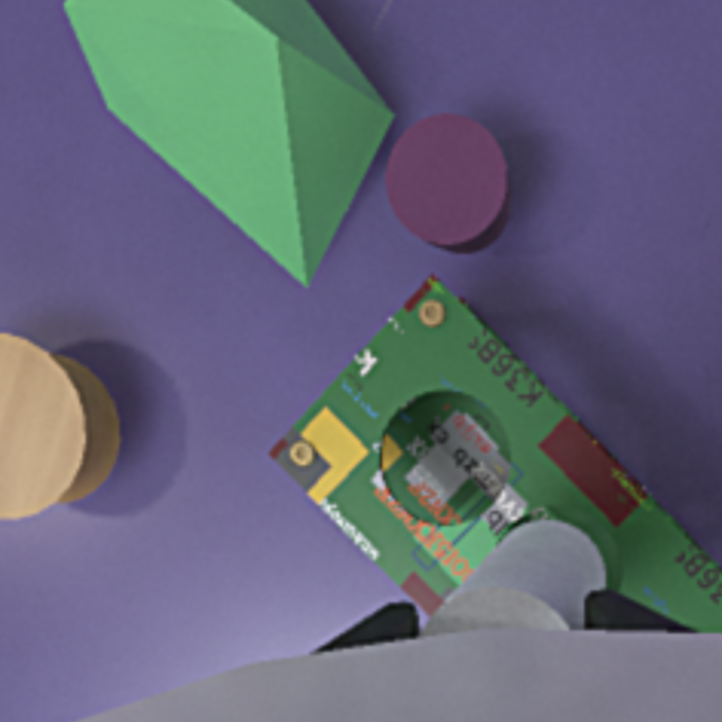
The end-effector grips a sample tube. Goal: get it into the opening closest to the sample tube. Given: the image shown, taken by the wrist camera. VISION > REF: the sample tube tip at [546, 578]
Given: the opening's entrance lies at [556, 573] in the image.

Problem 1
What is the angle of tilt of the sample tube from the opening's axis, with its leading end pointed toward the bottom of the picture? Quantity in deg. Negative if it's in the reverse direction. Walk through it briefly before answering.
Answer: Leading end at [546, 578]
30 mm back along its center line: [532, 605]
If it were straight, that would be at [532, 594]
The difference has a component of 11.2 px toward the bottom of the picture
At about 5.67 px/mm, that's 11.2 / 5.67 = 2.0 mm
Its back end leans asin(2.0 / 30) = 4° that way, so its leading end points toward the top of the picture
Final answer: -4
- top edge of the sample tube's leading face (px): [546, 525]
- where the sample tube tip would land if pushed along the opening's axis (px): [550, 574]
